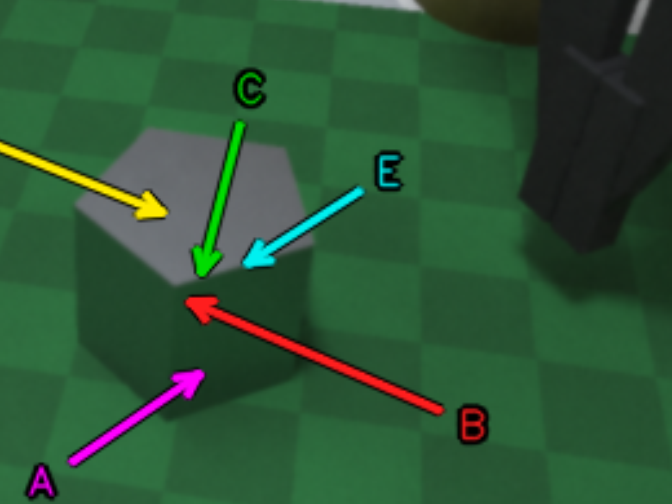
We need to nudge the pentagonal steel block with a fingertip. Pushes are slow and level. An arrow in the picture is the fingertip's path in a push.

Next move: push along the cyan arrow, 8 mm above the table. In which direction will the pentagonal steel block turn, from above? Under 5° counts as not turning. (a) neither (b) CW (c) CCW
a
